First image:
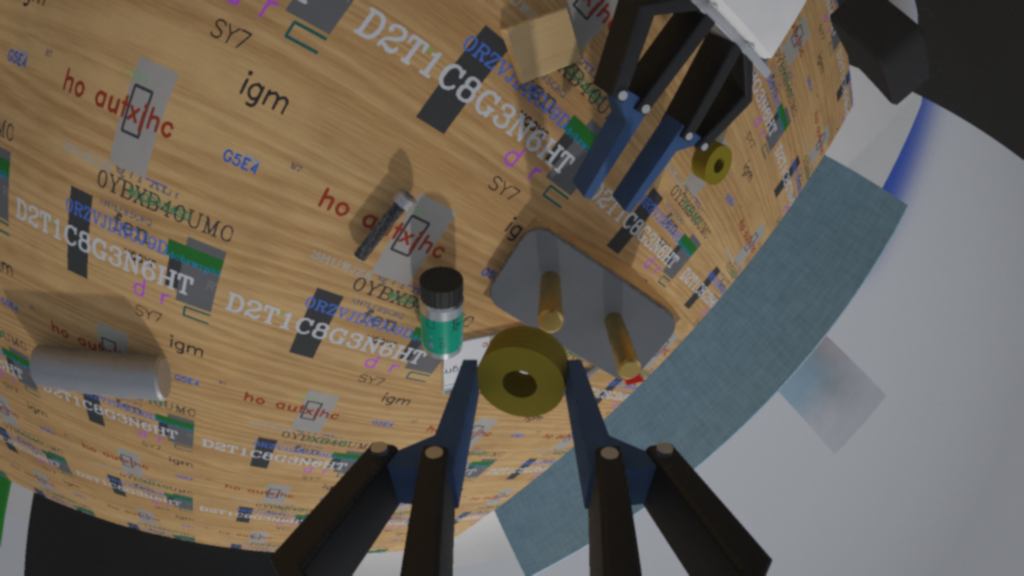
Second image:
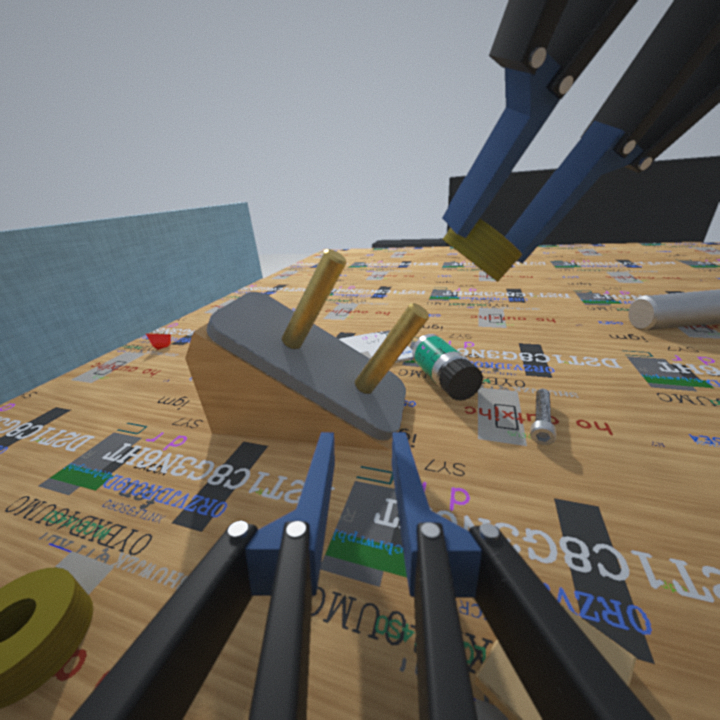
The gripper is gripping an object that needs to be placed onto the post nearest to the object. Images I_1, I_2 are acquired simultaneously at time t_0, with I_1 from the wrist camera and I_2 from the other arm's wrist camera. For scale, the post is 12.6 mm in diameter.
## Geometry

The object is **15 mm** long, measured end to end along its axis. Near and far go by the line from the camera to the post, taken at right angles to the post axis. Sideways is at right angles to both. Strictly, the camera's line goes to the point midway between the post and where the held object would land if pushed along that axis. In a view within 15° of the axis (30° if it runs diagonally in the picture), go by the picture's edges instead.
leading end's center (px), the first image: (526, 361)
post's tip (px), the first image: (550, 322)
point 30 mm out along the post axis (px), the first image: (550, 354)
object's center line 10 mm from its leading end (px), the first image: (522, 376)
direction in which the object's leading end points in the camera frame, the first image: [0.20, -0.40, 0.90]
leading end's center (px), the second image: (469, 260)
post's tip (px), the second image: (420, 309)
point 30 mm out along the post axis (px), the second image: (458, 258)
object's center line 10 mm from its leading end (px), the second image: (484, 242)
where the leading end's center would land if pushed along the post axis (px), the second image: (431, 310)
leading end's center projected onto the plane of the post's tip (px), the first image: (530, 327)

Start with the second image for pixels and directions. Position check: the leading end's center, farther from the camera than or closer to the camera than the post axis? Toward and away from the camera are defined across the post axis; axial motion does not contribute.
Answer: farther

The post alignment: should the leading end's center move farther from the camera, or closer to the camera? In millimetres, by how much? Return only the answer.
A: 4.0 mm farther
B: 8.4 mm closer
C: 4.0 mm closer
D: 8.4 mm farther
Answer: B

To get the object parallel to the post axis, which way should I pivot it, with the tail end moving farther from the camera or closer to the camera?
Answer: closer

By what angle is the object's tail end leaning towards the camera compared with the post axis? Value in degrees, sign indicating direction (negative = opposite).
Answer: -8

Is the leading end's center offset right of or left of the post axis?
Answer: right

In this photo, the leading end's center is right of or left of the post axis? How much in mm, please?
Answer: 4.9 mm right

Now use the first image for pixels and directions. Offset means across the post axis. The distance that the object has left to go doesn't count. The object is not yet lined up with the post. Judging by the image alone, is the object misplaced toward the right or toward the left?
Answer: Toward the left
